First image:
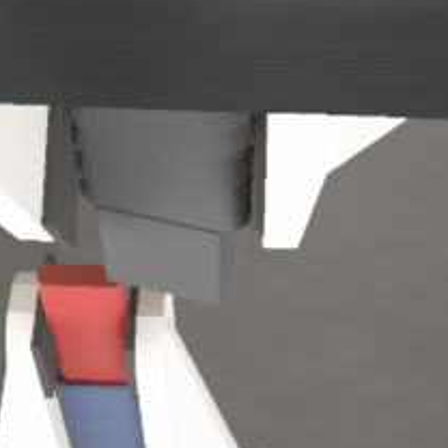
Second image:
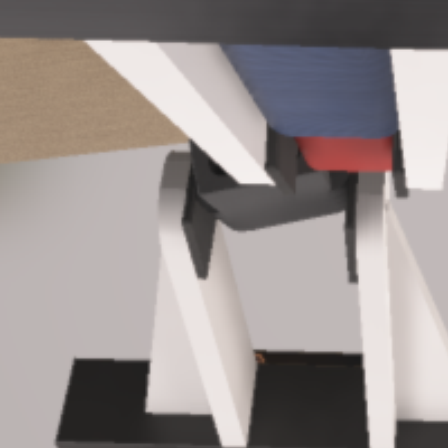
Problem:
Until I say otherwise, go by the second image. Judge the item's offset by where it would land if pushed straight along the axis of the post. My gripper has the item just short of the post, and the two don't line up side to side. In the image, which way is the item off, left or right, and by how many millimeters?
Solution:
Left, 16 mm
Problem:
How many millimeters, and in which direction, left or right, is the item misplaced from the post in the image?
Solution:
16 mm, left
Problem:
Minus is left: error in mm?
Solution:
-16 mm
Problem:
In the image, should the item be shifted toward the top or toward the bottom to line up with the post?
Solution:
Toward the bottom
